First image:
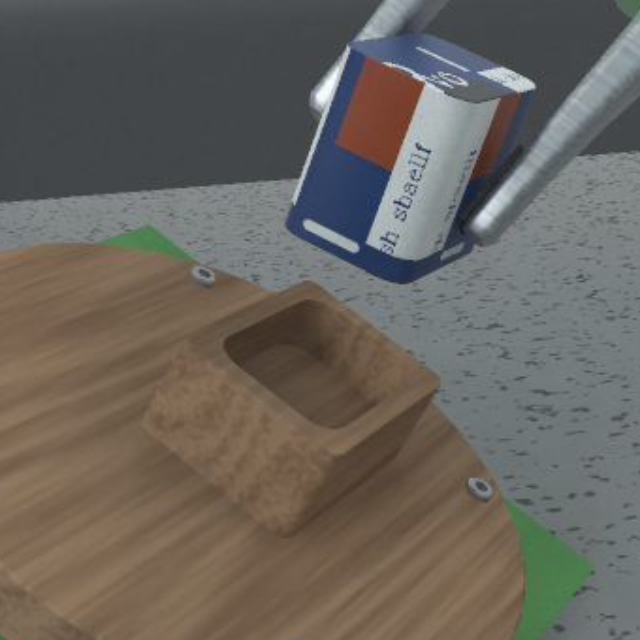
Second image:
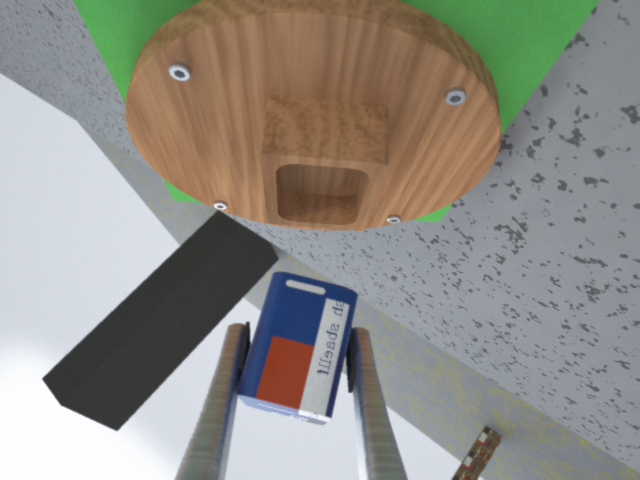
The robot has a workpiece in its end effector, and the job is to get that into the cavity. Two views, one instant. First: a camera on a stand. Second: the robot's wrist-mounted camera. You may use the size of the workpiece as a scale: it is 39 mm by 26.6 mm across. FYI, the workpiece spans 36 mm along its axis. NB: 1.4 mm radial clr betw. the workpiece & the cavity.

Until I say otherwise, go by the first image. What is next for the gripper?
Swing the workpiece's back end 9° to the right and 5° toward the viewer, pivoting on its leading end. Move the workpiece 2.0 mm to the right and 7.4 mm away from the viewer. Then slide it straight in.
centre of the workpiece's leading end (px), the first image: [381, 238]
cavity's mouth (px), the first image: [321, 360]
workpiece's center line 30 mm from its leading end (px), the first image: [435, 93]
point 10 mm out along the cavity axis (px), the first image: [344, 321]
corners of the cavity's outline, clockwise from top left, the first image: [210, 344], [315, 293], [422, 374], [329, 437]
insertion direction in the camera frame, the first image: [-0.50, 0.81, 0.32]
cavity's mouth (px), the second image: [320, 198]
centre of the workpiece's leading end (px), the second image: [312, 298]
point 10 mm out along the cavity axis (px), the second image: [318, 225]
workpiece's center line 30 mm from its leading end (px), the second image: [289, 391]
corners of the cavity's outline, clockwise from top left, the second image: [275, 162], [373, 170], [354, 226], [278, 220]
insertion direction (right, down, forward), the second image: [0.06, -0.92, 0.38]
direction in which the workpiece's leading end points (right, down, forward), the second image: [0.23, -0.88, 0.41]
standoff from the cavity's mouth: 33.0 mm
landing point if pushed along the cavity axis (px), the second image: [319, 208]
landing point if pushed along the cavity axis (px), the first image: [303, 371]
